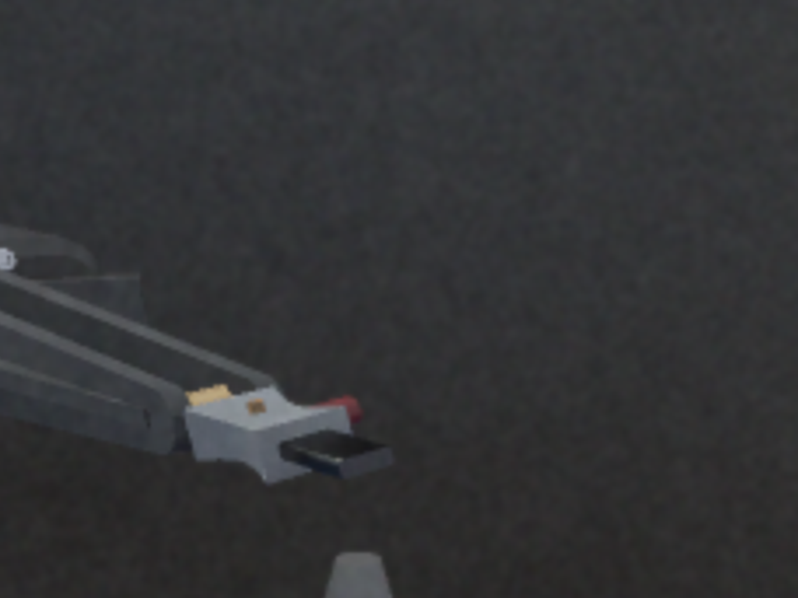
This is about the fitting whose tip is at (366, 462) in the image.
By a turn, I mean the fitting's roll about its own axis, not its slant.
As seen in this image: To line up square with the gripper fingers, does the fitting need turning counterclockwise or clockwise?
Clockwise
